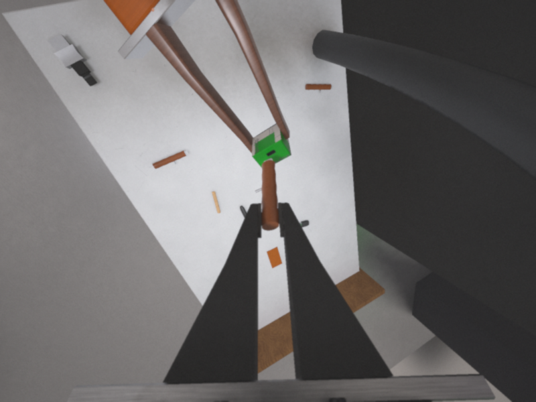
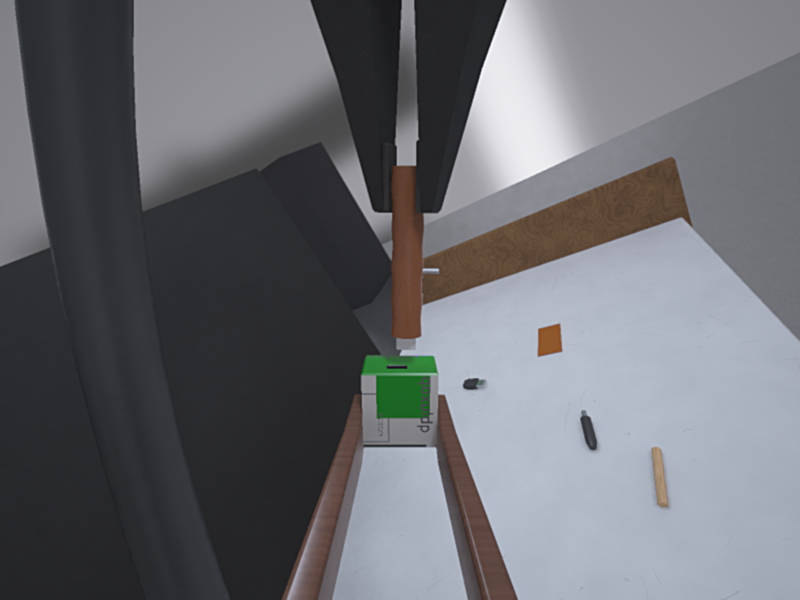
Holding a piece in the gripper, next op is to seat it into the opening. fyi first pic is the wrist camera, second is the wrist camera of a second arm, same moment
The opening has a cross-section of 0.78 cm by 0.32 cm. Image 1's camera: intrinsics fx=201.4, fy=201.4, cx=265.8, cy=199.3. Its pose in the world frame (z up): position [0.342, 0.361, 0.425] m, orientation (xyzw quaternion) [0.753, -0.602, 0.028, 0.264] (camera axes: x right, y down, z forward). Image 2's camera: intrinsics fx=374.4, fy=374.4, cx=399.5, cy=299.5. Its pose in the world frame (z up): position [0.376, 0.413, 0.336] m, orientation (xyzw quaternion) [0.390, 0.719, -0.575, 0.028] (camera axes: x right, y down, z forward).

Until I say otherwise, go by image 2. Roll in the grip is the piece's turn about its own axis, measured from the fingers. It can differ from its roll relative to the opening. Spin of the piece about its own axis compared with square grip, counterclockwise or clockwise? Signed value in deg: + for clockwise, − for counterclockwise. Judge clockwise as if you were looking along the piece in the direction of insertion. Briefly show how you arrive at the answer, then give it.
Across its leading end, its midline runs from (396, 348) to (416, 348)
Square in the fingers, that would run from (398, 346) to (414, 350)
So it's rolled about 28° counterclockwise
Answer: -28
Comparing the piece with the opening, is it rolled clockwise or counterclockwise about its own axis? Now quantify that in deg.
clockwise, 4°
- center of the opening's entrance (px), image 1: (271, 153)
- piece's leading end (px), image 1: (268, 160)
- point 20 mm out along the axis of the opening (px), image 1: (272, 167)
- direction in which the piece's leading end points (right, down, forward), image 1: [-0.01, -0.72, 0.69]
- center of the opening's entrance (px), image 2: (397, 367)
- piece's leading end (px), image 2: (406, 348)
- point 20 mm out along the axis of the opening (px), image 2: (396, 318)
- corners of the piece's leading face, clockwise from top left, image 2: (396, 346), (416, 347), (415, 350), (396, 349)
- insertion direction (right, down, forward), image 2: [0.00, 0.97, 0.25]
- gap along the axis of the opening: 7.3 mm
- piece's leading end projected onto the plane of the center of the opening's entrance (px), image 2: (406, 366)
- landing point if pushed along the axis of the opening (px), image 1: (268, 155)
